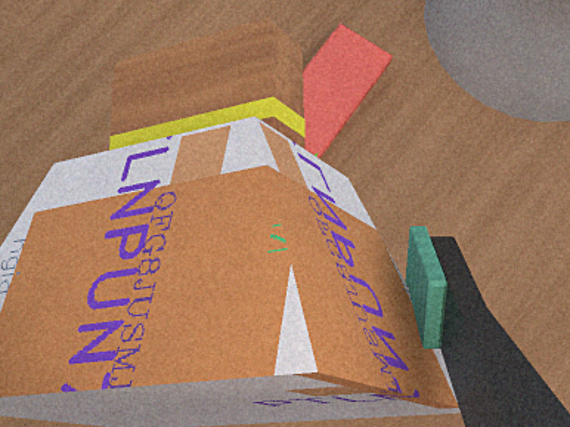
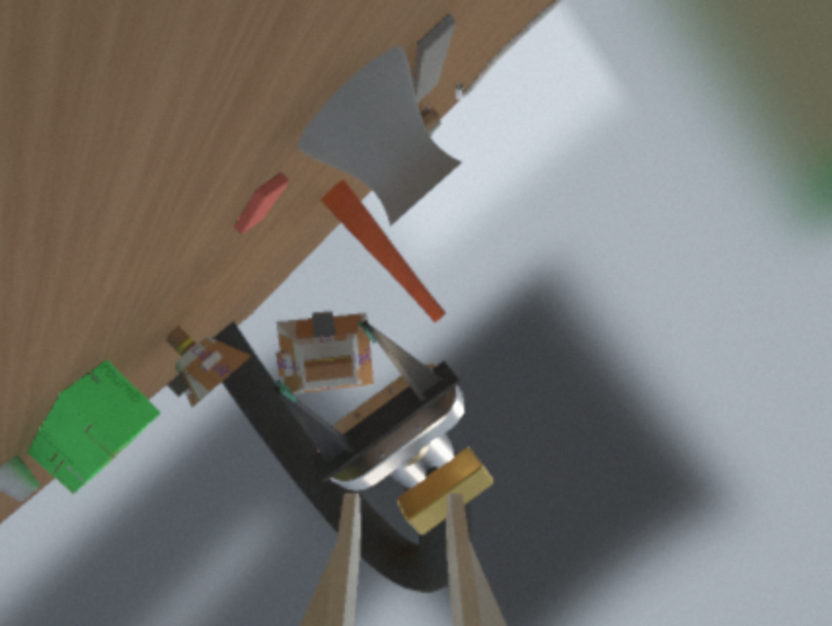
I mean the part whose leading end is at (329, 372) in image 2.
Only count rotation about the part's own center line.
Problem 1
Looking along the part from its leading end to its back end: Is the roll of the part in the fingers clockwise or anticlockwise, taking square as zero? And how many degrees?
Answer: clockwise, 30.7°

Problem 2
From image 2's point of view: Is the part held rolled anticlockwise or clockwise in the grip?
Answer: clockwise

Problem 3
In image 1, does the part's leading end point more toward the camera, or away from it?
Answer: away
